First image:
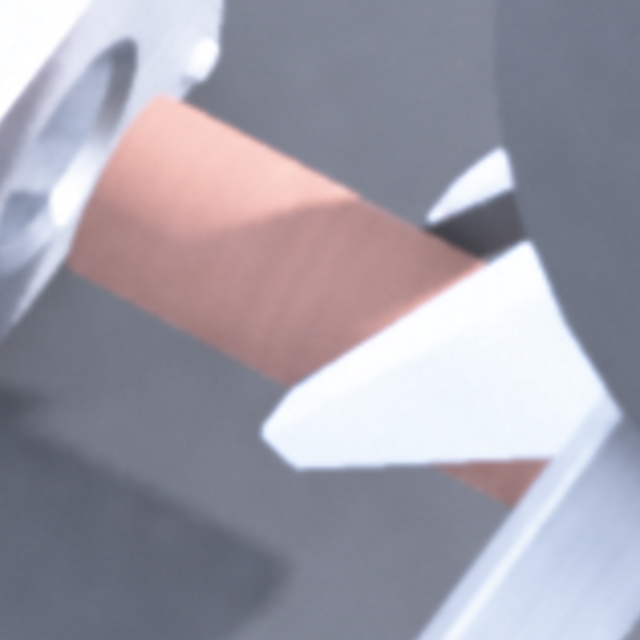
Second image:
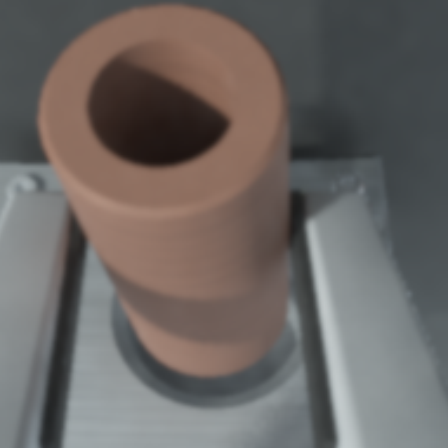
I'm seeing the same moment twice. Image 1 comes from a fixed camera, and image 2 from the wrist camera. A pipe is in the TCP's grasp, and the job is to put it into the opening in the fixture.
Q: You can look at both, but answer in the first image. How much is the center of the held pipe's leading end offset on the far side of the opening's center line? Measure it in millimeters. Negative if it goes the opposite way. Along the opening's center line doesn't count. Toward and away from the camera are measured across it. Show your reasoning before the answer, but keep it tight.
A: The first image: tip at (117, 181), opening at (65, 157)
The second image: tip at (210, 303), opening at (214, 312)
Let g be the gap along the axis, d the offset away from the first image's camera, and s the offset downward in the first image
s ≈ -0.5 mm
In the first image it looks 5.9 mm out along the axis: 0.97 g + 0.25 d = 5.9
In the second image it looks 1.3 mm out along the axis: 0.26 g + 0.89 d + 0.36 s = 1.3
Solving: g = 6.1 mm, d = -0.1 mm
So: -0.1

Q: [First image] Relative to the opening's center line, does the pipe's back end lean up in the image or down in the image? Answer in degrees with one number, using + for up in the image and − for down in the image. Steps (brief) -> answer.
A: Tip at (117, 181)
30 mm back along its center line: (374, 319)
If it were straight, that would be at (369, 325)
The difference has a component of 7.6 px up in the image
At about 9.95 px/mm, that's 7.6 / 9.95 = 0.8 mm
Its back end leans asin(0.8 / 30) = 2° that way, so its tip points down in the image
So: 2

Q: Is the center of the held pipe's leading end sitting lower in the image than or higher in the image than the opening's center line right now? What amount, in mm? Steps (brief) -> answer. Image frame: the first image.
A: Tip at (117, 181), opening at (65, 157)
Gap along the axis ≈ 6.1 mm
Pushed straight in, it lands at (67, 153)
Its miss has a component of 4.8 px up in the image
Scale that way ≈ 9.77 px/mm
Offset = 4.8 / 9.77 = 0.5 mm
So: Higher, 0.5 mm

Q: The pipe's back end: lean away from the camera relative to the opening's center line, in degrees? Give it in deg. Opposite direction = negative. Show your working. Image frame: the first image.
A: If it were straight, the pipe would be seen about 76° from end-on
It's seen about 79° from end-on
Its back end leans 79 - 76 = 3° away from the camera, so its tip points toward the camera
So: 3

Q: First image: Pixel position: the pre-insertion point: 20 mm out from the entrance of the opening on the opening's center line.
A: (231, 252)

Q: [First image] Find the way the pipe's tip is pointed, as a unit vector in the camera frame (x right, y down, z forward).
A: [-0.86, -0.48, 0.18]

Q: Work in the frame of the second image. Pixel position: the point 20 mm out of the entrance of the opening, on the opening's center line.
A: (210, 269)

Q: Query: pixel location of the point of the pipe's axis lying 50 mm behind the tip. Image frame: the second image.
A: (168, 132)

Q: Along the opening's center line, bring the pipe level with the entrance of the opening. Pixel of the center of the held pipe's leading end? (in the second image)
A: (211, 314)
